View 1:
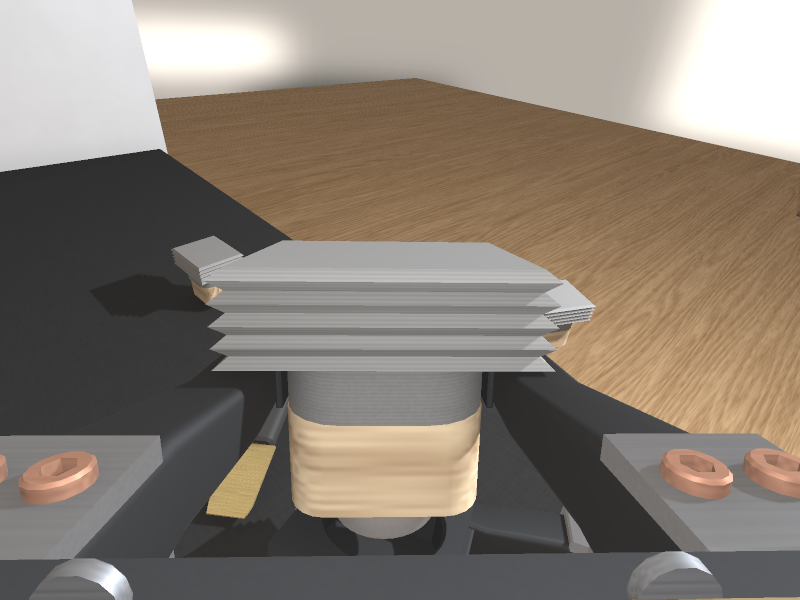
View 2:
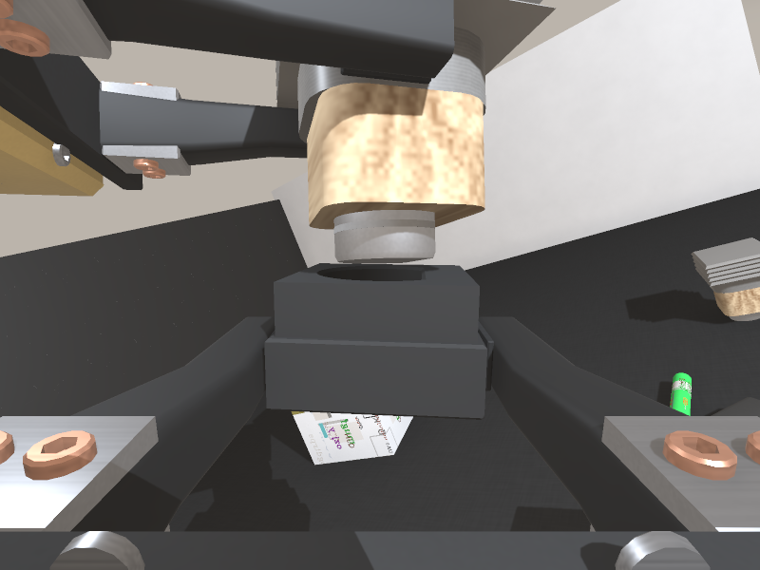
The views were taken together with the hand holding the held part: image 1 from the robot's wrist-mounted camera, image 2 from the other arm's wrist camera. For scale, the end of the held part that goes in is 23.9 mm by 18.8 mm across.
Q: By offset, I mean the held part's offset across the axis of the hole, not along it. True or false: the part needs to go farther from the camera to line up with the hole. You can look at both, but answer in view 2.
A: False

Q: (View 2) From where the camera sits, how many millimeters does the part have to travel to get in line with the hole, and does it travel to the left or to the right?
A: 1.5 mm, to the left

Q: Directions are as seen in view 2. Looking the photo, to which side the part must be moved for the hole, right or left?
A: Left

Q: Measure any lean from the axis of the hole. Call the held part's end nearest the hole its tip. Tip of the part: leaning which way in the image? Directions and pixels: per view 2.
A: Right

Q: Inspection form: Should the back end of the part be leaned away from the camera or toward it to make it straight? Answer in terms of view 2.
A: The back end should be leaned 8° toward the camera.

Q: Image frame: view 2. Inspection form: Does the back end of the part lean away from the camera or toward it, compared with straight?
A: The back end leans 8° away from the camera.

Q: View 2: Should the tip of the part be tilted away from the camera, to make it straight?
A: Yes
